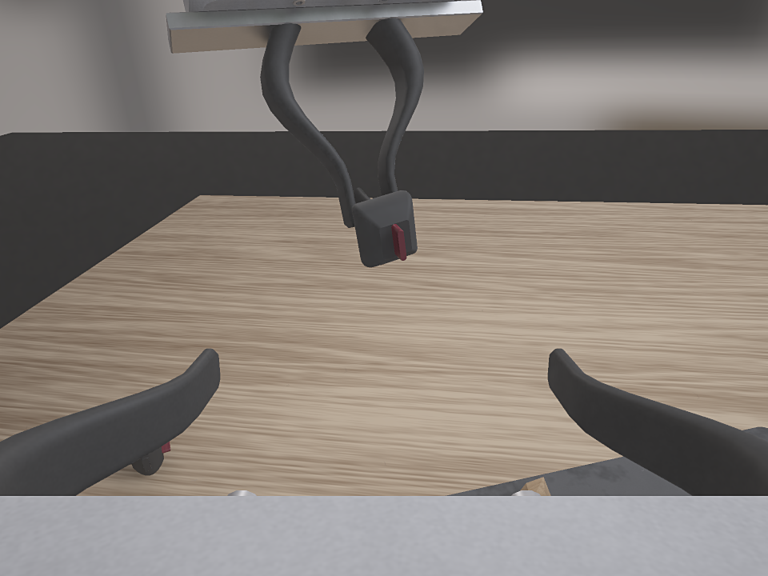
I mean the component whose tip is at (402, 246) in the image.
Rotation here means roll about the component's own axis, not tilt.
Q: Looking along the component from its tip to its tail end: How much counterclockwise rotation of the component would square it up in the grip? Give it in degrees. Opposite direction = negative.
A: -7

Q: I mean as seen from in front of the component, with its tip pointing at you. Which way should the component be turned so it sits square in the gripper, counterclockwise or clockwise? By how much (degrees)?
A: Clockwise, 7 degrees
